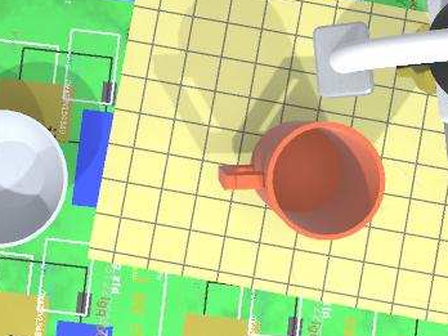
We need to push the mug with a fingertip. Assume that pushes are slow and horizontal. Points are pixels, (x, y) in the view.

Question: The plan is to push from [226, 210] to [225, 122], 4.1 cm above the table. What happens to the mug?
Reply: It slides, and turns clockwise by about 50° (seen from above).
